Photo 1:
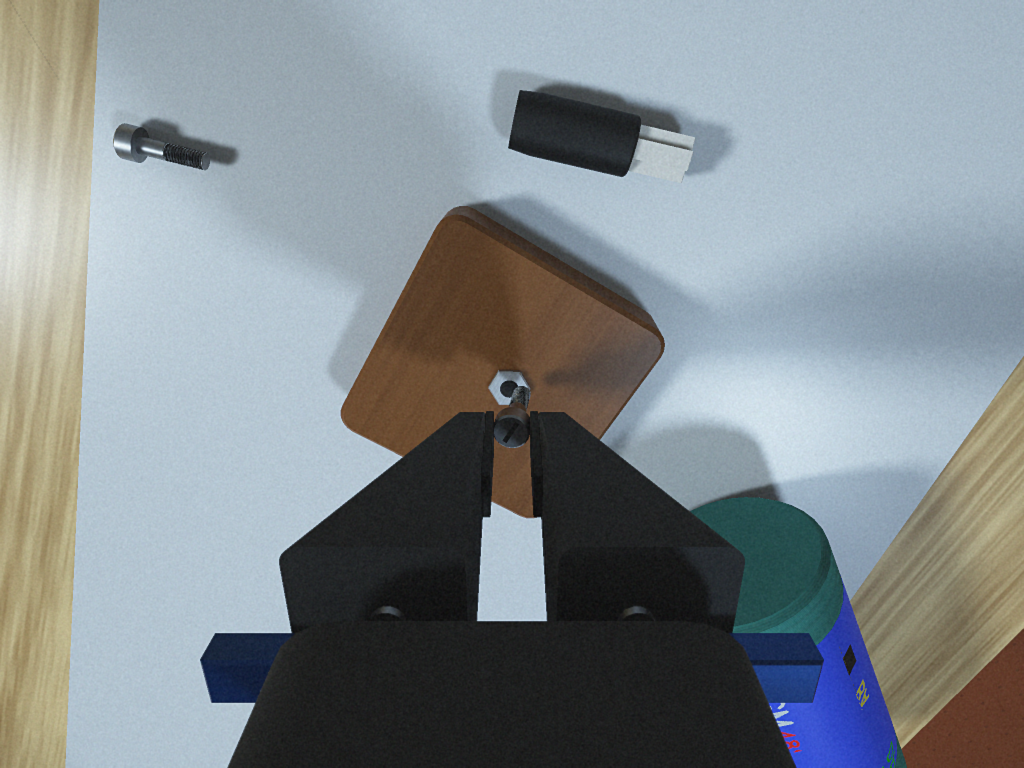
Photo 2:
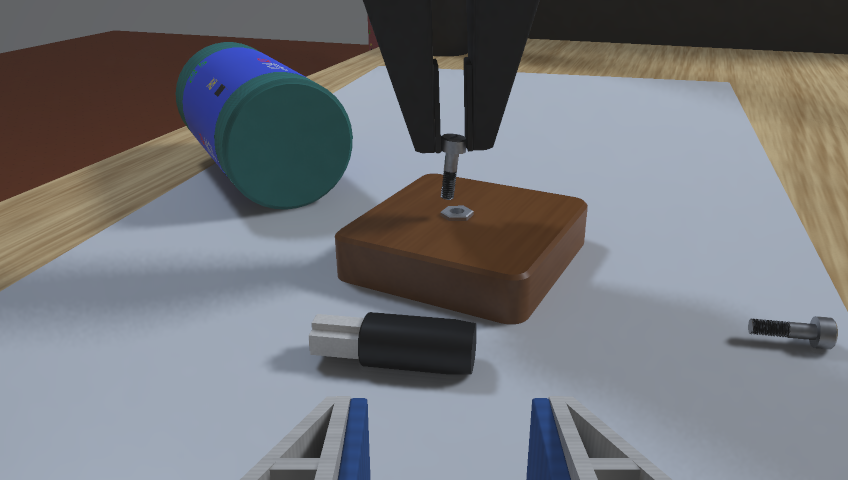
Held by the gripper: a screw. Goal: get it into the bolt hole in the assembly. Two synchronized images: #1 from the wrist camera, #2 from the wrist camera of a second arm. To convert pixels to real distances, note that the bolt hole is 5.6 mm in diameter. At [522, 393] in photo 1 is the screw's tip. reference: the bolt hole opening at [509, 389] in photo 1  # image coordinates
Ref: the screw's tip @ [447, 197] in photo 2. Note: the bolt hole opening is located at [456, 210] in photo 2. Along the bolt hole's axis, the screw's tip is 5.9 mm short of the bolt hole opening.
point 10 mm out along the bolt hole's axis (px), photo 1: [508, 403]
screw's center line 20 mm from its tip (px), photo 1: [512, 427]
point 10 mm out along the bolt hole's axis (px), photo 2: [457, 185]
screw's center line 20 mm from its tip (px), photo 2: [453, 144]
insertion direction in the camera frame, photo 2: [0.01, 0.90, 0.43]
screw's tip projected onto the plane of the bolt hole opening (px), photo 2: [447, 212]
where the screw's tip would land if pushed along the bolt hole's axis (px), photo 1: [522, 384]

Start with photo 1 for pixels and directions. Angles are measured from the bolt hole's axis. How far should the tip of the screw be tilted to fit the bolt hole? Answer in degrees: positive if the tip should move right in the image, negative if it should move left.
-6°

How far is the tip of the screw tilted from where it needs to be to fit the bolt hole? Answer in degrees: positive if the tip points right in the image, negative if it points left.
+6°

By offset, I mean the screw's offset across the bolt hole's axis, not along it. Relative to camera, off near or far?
Near

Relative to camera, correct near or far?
Far

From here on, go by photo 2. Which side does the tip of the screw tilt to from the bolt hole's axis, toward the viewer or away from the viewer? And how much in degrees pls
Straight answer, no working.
toward, 1°
